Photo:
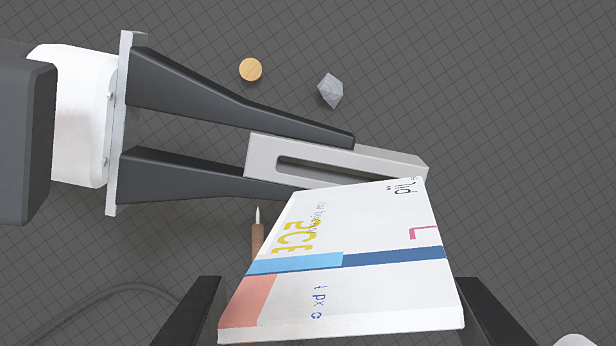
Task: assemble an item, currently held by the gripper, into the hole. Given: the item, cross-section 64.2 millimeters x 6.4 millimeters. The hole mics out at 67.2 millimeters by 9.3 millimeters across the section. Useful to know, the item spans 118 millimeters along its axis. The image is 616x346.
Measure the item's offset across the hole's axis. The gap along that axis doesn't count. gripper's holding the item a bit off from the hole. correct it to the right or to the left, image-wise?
to the left
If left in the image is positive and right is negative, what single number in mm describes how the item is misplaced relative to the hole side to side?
-6.6 mm
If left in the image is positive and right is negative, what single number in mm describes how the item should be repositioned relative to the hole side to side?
+6.6 mm
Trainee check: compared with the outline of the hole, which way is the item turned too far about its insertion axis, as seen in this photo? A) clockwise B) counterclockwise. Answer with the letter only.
B
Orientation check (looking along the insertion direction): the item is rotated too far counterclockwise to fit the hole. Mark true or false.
True
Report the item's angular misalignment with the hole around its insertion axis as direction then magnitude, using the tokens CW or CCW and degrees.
CCW 21
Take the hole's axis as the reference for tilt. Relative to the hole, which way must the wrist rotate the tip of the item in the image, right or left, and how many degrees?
Left, 8 degrees
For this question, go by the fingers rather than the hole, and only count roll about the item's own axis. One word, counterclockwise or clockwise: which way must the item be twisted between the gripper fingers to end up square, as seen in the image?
clockwise
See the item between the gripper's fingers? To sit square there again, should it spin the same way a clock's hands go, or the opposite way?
It should spin the same way as a clock's hands, by 10°.
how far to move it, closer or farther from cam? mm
closer, 5.9 mm
